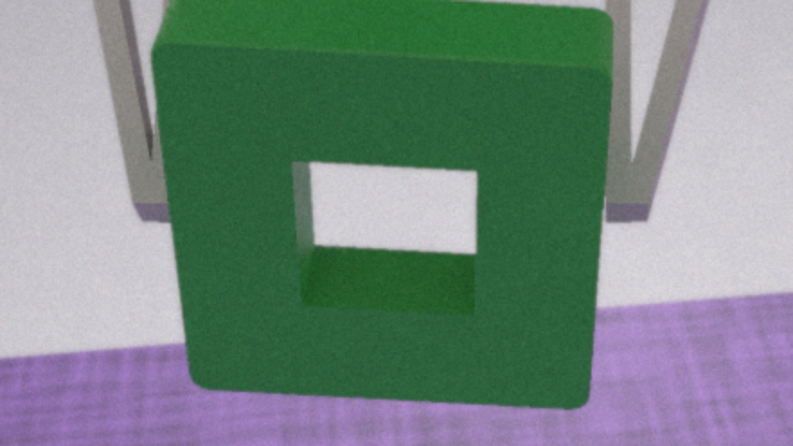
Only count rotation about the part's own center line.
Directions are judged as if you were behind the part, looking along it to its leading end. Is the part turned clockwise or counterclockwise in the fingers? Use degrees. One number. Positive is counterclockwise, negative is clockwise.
+3.5
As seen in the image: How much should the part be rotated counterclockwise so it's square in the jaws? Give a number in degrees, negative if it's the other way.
+3.5
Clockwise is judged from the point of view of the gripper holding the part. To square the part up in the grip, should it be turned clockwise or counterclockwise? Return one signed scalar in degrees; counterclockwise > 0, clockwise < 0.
-3.5
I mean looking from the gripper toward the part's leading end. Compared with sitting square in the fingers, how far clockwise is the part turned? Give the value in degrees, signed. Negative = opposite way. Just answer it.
-3.5
